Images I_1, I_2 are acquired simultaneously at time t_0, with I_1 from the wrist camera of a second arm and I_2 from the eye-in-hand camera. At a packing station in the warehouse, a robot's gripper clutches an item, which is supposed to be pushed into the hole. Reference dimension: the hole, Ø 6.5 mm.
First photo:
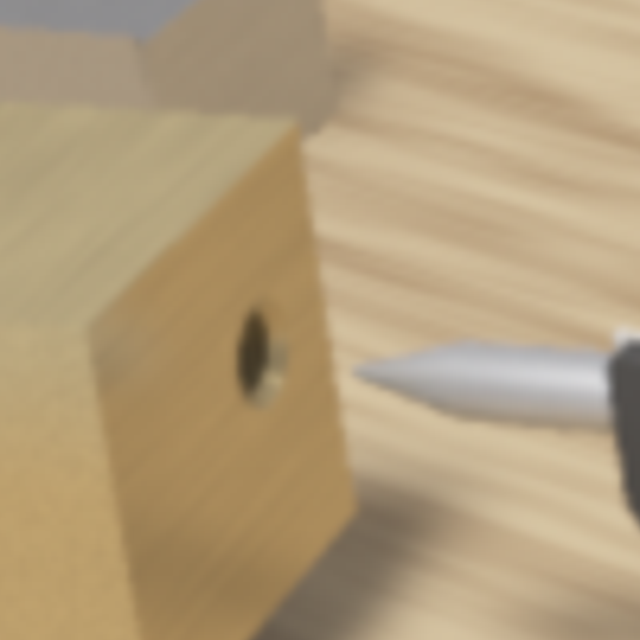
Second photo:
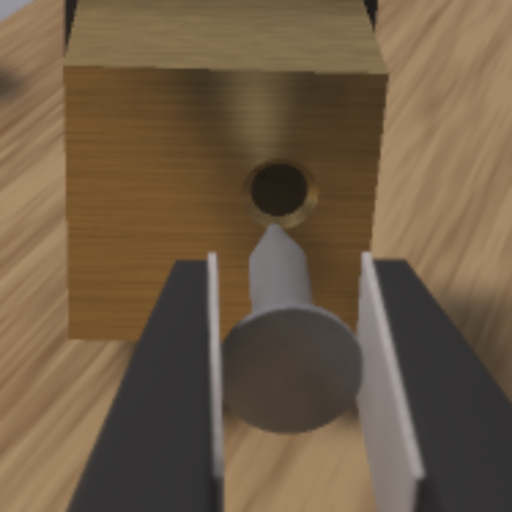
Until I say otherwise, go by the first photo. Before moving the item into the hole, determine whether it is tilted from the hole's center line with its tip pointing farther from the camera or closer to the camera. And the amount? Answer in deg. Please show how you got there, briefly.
Tip at (354, 371)
20 mm back along its center line: (605, 392)
If it were straight, that would be at (605, 393)
The difference has a component of 0.3 px closer to the camera
At about 5.14 px/mm, that's 0.3 / 5.14 = 0.1 mm
Its rear end leans asin(0.1 / 20) = 0° that way
So: 0 degrees
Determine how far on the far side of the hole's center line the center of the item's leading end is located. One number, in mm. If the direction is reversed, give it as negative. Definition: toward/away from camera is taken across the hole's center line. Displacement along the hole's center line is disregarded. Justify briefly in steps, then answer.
The first photo: tip at (354, 371), hole at (263, 353)
The second photo: tip at (273, 227), hole at (279, 194)
Let g be the gap along the axis, d the offset away from the first photo's camera, and s the offset downward in the first photo
s ≈ 0.8 mm
In the first photo it looks 6.9 mm out along the axis: 0.9 g + 0.44 d = 6.9
In the second photo it looks -1.1 mm across the axis (right is positive): 0.77 d - 0.64 s = -1.1
Solving: g = 8.0 mm, d = -0.8 mm
So: -0.8
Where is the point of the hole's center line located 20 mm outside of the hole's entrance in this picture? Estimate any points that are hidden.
(508, 374)
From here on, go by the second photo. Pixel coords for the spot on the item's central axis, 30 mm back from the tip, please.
(290, 371)
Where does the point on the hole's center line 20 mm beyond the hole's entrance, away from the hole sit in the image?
(290, 276)
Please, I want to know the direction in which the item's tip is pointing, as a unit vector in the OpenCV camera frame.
[0.00, -0.52, 0.86]
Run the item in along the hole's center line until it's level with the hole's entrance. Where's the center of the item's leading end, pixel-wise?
(269, 196)
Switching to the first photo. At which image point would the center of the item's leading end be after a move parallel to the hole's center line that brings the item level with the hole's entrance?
(257, 363)
